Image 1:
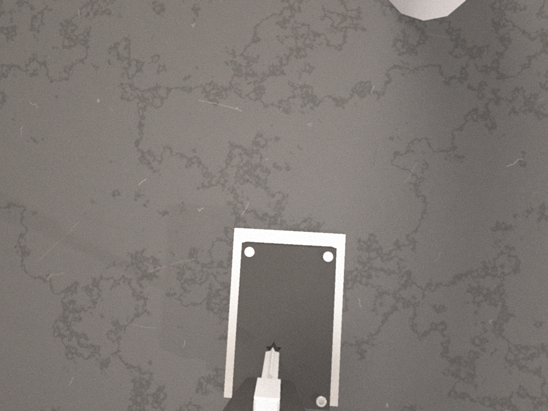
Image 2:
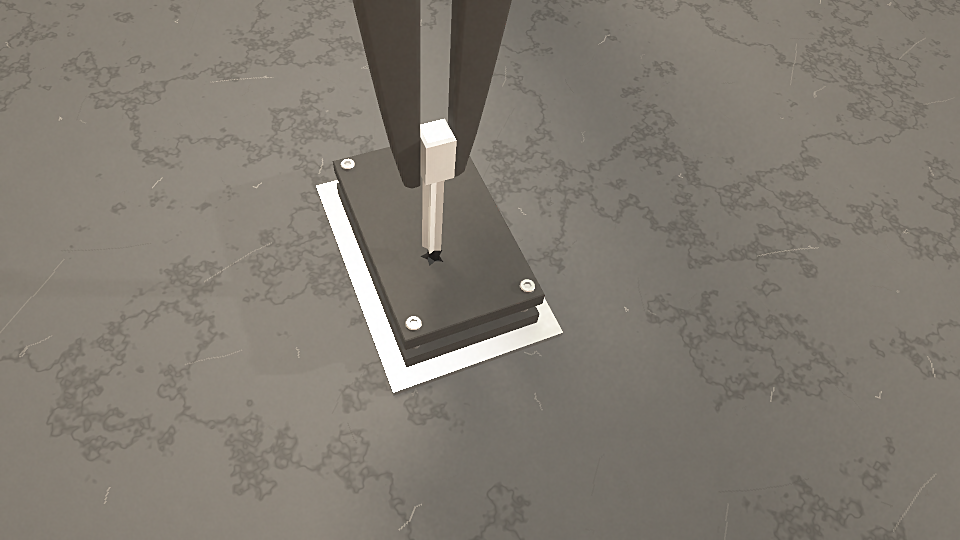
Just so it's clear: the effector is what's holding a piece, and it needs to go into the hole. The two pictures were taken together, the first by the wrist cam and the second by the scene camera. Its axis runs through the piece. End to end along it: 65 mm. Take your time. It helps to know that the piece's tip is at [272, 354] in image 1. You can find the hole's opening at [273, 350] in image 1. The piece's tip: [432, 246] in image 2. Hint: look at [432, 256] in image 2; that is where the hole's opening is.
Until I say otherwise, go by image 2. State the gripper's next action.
It's lined up and straight, so push it straight in.
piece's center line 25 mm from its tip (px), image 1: [270, 371]
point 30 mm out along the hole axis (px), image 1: [270, 370]
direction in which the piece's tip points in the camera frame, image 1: [0.04, 0.07, 1.00]
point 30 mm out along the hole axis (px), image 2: [433, 210]
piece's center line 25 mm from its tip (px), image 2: [433, 207]
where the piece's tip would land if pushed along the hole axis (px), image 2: [432, 256]
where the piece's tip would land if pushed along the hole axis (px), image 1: [272, 350]
